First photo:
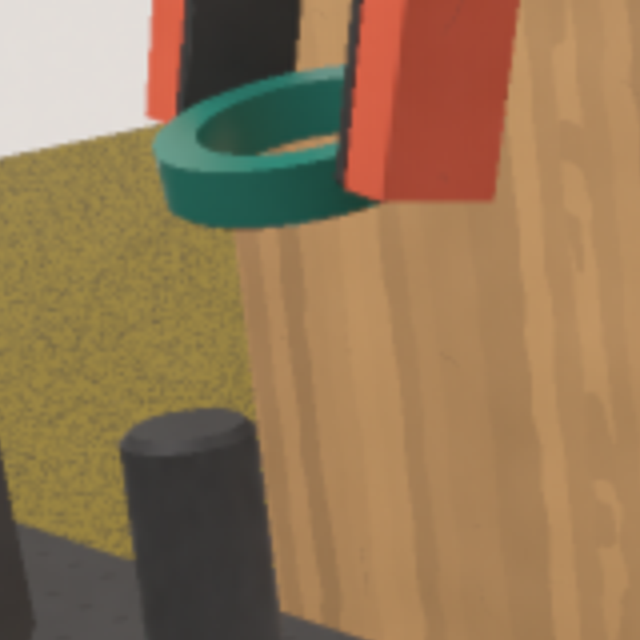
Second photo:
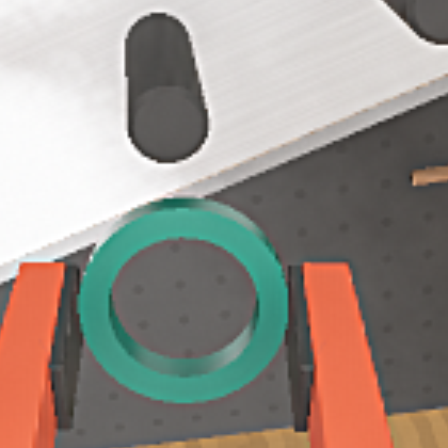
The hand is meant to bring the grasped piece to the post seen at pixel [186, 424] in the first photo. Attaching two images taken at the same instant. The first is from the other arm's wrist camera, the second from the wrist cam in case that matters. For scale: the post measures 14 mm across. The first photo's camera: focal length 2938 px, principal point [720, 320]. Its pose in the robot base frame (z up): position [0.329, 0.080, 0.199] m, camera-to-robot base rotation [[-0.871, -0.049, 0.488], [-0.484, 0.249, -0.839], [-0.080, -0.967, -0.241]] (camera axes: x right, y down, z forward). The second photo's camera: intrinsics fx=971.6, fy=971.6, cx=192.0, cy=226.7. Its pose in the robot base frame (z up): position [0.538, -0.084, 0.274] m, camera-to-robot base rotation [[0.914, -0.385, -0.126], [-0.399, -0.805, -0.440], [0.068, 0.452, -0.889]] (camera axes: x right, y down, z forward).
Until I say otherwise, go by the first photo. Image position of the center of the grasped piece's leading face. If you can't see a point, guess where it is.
[316, 171]
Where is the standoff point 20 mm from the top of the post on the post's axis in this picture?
[162, 232]
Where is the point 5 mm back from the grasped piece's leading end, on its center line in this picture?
[306, 126]
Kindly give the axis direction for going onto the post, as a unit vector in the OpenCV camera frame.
[0.08, 0.97, 0.24]
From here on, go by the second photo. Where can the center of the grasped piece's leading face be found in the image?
[184, 293]
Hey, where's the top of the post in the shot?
[168, 127]
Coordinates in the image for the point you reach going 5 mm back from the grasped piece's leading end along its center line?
[183, 305]
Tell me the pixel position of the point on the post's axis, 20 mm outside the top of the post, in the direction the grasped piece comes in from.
[174, 176]
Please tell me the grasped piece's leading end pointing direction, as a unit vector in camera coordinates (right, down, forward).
[0.01, -0.31, 0.95]
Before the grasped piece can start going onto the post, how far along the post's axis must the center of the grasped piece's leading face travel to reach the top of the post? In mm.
22.6 mm
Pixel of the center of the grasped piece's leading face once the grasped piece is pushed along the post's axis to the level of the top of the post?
[176, 227]
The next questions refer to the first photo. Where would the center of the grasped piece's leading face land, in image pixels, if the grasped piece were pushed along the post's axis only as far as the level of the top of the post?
[340, 381]
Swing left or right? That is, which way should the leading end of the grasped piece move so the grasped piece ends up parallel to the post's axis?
left
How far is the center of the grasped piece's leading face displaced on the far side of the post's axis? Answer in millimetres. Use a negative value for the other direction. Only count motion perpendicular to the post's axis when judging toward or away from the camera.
9.6
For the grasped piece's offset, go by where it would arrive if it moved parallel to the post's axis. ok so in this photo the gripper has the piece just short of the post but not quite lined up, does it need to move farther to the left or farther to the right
farther to the left
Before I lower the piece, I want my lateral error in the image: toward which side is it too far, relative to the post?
The right.
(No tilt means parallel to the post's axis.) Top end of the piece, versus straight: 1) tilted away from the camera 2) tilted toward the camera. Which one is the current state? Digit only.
2
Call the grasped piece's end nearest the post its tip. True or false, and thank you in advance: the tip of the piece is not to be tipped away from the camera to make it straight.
True
